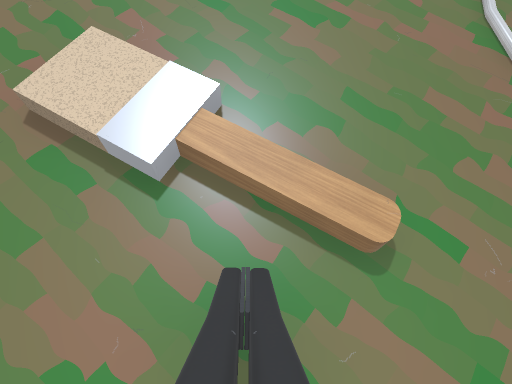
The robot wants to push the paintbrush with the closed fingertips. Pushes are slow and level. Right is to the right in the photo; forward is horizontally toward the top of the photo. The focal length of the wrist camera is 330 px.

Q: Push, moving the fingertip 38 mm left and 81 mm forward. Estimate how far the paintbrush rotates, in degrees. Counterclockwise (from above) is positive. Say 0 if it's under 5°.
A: 0
